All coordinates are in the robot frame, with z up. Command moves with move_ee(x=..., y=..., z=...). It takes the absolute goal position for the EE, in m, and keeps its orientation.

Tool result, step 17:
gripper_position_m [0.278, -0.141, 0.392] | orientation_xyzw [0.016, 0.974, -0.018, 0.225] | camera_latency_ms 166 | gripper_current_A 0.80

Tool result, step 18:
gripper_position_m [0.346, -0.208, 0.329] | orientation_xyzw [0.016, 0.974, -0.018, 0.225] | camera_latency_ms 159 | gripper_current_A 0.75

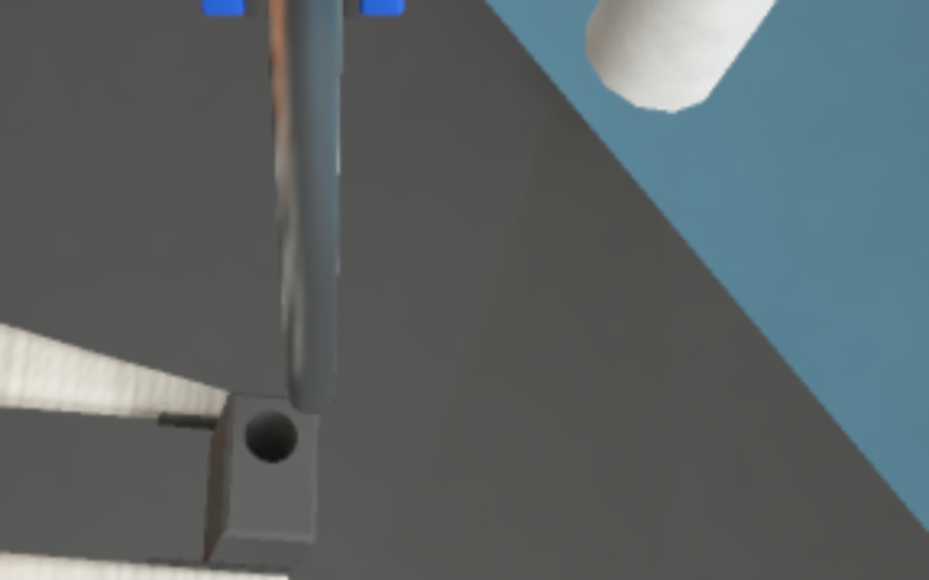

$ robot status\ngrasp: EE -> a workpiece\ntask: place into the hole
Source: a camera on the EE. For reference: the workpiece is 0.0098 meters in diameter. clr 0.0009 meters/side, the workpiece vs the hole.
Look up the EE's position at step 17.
[0.278, -0.141, 0.392]
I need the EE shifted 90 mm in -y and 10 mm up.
move_ee(x=0.346, y=-0.298, z=0.339)
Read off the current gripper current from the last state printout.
0.75 A
